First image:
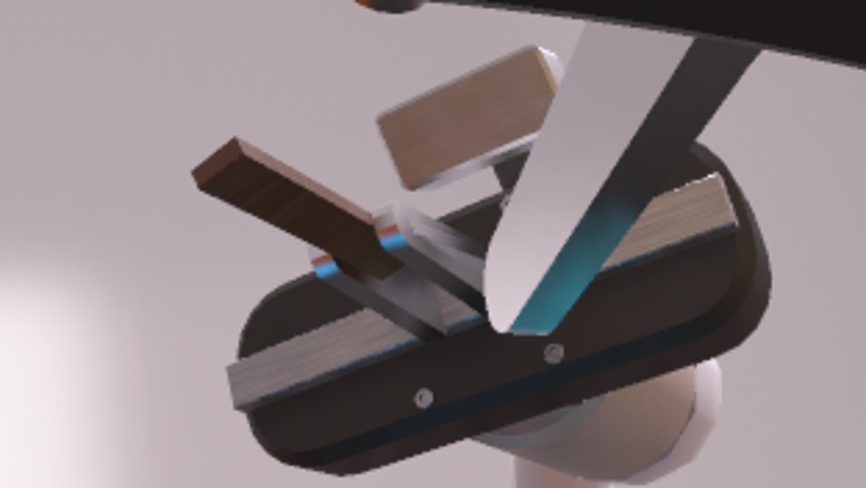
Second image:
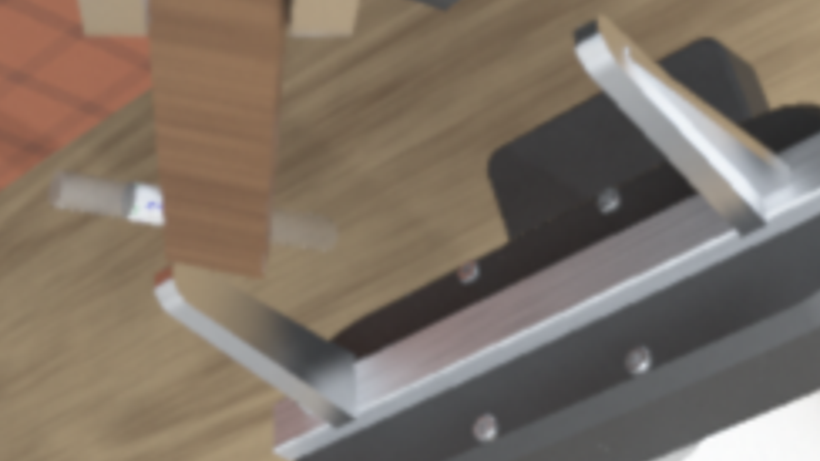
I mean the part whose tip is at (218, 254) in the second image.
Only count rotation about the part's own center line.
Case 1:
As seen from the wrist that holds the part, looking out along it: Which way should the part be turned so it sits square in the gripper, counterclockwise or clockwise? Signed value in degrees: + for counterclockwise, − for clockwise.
12
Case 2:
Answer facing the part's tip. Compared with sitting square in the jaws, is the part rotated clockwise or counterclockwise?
Counterclockwise
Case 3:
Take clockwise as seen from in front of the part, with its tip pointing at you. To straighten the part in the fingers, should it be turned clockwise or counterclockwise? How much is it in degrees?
Clockwise, 12°
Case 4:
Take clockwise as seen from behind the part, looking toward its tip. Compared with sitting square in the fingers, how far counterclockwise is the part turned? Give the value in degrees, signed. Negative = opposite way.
-12
